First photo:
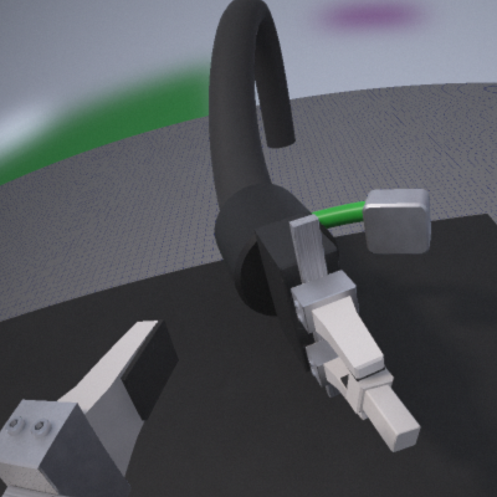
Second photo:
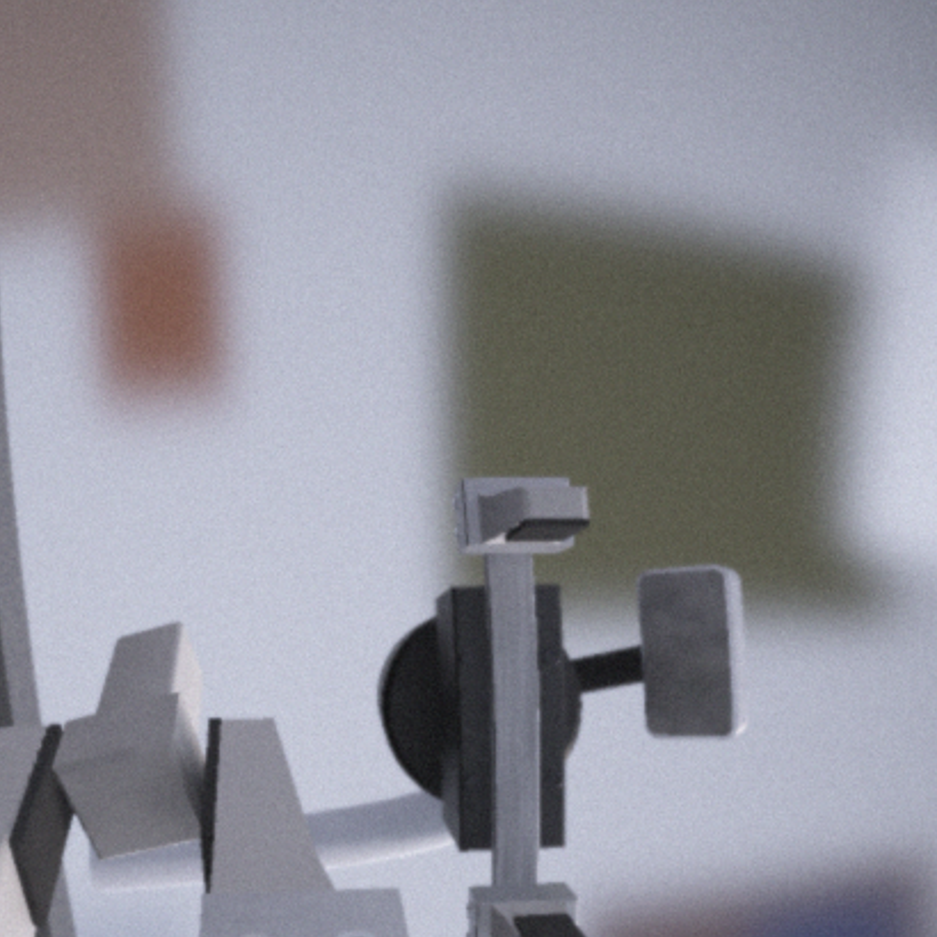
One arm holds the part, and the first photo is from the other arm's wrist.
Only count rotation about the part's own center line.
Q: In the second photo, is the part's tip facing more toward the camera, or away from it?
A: Away
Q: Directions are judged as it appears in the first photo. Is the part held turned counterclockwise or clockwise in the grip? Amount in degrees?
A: Clockwise, 14°
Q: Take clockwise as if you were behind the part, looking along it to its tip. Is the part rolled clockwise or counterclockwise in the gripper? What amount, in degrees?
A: Counterclockwise, 14°
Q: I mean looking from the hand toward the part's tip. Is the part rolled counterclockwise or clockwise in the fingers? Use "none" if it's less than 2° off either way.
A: Counterclockwise
